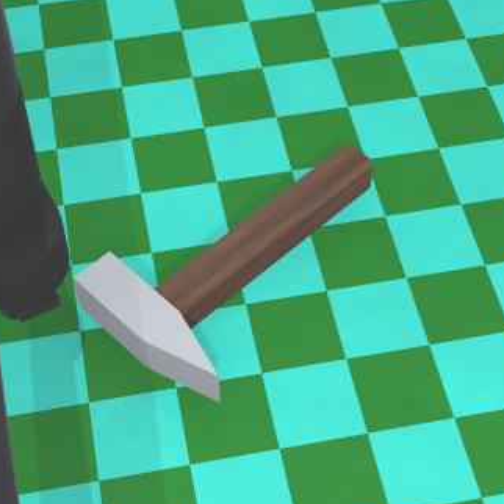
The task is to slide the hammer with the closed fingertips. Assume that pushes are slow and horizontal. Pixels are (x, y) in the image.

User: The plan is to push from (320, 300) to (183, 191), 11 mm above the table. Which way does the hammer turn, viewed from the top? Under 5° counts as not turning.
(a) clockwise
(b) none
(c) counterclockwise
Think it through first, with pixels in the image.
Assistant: In the image, it goes mostly left.
The center of mass is at (154, 313).
The push's line passes above the center of mass.
Pushing left, above the center of mass, turns it counterclockwise.
Answer: c
